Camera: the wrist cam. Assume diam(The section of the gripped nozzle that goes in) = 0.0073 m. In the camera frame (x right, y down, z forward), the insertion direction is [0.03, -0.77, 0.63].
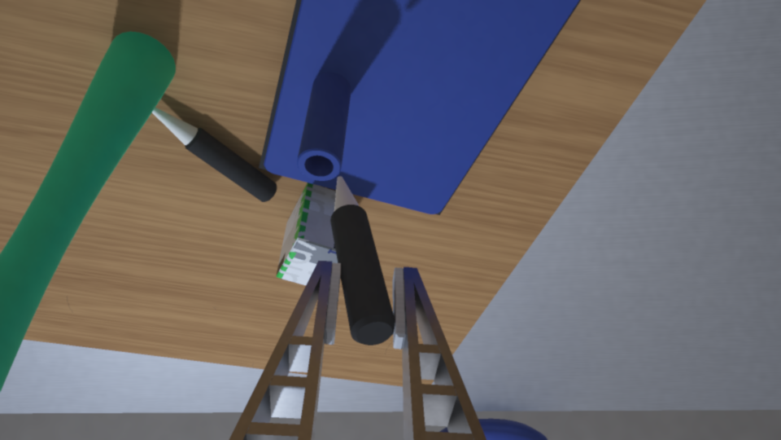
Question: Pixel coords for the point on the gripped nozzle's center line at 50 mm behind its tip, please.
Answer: [372, 324]
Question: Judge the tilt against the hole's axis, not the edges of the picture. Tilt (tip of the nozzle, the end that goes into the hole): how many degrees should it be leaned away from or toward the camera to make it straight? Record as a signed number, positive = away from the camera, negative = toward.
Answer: -12°
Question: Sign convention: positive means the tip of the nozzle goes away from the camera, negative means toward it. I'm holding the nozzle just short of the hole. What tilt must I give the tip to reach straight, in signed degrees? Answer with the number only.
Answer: -12
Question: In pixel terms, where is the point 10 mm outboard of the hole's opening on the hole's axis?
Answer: [314, 193]
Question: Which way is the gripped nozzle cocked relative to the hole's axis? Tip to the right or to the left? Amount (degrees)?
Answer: Left, 11°
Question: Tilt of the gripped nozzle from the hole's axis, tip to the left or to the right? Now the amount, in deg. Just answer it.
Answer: Left, 11°
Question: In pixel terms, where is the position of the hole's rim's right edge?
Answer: [333, 168]
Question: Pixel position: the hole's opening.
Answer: [319, 166]
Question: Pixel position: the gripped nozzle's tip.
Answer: [339, 178]
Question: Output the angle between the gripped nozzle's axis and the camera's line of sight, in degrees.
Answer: 36°
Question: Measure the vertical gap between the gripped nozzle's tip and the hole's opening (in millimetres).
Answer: 4 mm
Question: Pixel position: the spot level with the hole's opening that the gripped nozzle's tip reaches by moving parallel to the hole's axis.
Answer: [341, 169]
